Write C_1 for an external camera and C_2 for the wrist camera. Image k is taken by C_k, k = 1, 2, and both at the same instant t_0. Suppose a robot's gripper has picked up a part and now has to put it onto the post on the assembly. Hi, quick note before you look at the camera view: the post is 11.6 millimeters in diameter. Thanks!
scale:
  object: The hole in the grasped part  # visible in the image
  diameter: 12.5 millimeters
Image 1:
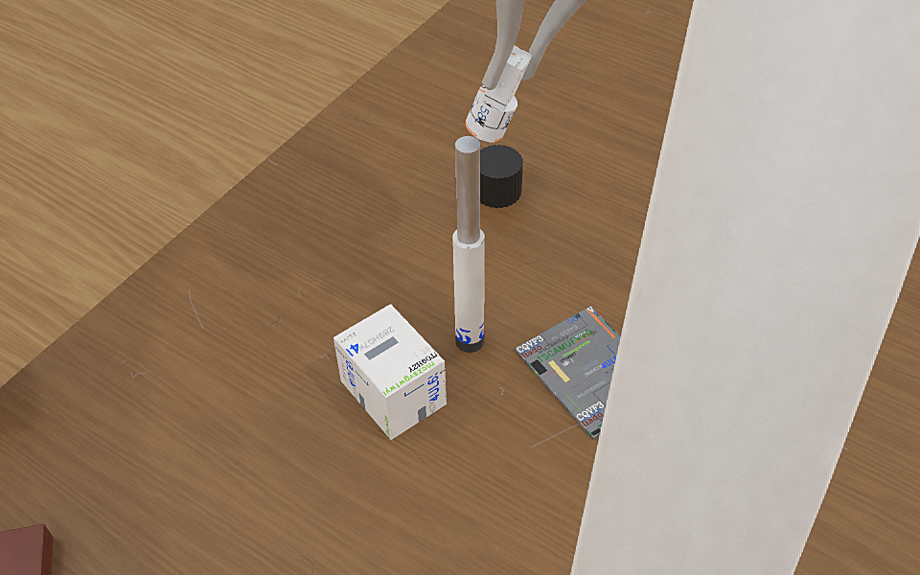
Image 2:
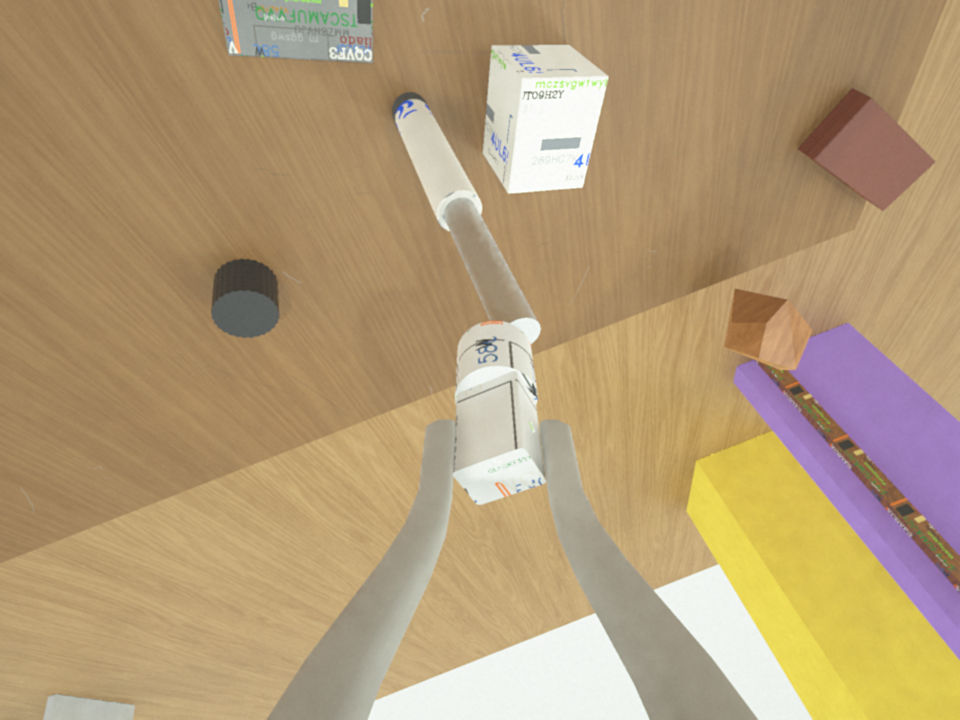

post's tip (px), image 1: (467, 144)
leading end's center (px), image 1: (484, 128)
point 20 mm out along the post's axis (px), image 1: (467, 110)
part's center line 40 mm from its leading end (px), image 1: (515, 59)
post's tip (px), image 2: (520, 334)
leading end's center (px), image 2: (494, 350)
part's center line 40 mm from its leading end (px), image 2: (499, 472)
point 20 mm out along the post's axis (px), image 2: (547, 390)
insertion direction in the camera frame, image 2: [-0.28, -0.70, 0.65]
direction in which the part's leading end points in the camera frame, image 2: [0.00, -0.59, 0.80]
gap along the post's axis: 5.2 mm
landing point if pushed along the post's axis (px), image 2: (488, 337)
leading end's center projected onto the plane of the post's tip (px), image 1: (484, 137)

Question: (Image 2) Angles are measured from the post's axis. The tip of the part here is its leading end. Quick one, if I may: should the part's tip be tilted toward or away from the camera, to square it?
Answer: Toward

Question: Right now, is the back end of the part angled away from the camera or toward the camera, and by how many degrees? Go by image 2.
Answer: Toward the camera, 16 degrees

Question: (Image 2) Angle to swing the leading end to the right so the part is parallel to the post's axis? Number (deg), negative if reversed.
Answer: -12

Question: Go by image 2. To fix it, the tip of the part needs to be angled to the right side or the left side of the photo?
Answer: It needs to be angled to the left side.

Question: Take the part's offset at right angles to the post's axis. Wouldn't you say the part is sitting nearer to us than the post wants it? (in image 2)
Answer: Yes

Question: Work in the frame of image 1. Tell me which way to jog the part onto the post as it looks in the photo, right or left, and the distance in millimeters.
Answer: Left, 7.6 millimeters

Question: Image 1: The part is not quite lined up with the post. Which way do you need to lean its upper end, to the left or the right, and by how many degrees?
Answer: To the left, 19°

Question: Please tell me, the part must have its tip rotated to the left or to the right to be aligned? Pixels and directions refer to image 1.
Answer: To the right.
